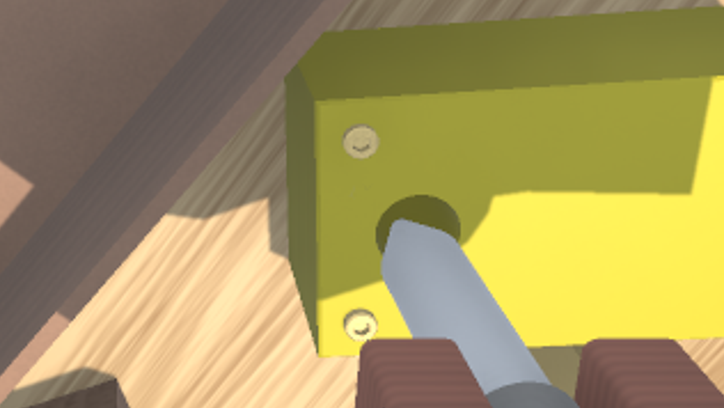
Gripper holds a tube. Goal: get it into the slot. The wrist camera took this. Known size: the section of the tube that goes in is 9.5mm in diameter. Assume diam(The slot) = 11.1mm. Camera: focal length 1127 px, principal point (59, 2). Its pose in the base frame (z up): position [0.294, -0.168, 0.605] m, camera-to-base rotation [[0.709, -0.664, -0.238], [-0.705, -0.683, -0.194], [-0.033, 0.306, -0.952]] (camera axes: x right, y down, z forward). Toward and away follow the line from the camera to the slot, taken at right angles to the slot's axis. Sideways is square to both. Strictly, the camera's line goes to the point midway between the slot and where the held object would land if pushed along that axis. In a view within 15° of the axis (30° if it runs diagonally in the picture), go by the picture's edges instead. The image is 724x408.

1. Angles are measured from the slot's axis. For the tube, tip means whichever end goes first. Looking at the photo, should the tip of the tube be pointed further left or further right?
It should be pointed further right.

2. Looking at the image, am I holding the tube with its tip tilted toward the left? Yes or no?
Yes

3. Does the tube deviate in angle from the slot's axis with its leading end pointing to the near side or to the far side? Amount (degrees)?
Near side, 1 degree

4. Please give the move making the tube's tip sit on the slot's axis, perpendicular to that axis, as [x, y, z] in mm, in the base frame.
[-0.2, -6.6, 0.0]

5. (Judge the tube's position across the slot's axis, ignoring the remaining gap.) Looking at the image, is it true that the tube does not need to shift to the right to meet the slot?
No

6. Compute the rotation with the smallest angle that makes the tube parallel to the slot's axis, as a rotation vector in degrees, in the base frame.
[-1, -1, 0]

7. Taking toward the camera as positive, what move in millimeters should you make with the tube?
-6.5 mm

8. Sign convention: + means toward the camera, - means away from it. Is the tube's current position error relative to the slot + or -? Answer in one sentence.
The error is +.
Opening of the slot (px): (418, 232)
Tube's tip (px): (400, 227)
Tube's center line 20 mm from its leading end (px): (455, 321)
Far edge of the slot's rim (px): (435, 265)
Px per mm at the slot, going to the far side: 6.8
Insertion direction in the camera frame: [0.03, -0.31, 0.95]
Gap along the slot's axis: 7.5 mm
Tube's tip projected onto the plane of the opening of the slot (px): (386, 199)
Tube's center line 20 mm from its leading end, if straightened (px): (448, 321)
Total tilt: 2 degrees
